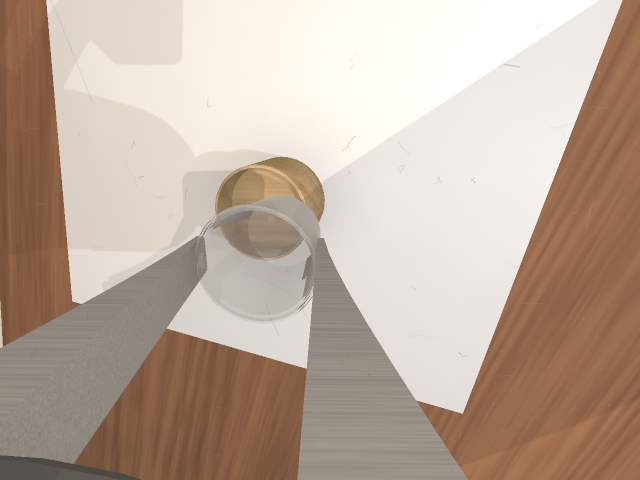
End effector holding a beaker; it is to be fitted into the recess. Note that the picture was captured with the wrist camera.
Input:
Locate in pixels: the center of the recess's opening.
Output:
x=260, y=214

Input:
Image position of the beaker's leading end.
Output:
x=283, y=232

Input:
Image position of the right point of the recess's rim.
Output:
x=304, y=217

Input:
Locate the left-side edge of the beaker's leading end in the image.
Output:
x=246, y=231

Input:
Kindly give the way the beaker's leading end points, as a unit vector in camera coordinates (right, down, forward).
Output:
[0.12, -0.33, 0.94]

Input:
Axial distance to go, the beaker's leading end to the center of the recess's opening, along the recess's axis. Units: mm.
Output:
12.6 mm

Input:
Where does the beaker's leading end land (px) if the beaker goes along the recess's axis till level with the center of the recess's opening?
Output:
x=291, y=225

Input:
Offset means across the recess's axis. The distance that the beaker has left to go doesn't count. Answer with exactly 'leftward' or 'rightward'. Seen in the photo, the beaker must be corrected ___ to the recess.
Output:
leftward

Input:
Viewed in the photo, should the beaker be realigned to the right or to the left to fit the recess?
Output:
Left

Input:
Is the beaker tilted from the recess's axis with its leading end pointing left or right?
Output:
left

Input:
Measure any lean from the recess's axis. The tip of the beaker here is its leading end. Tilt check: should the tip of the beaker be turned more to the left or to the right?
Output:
right

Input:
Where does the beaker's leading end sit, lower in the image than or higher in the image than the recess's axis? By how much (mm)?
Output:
lower, 4.9 mm

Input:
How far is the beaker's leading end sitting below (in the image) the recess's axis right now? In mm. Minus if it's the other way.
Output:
4.9
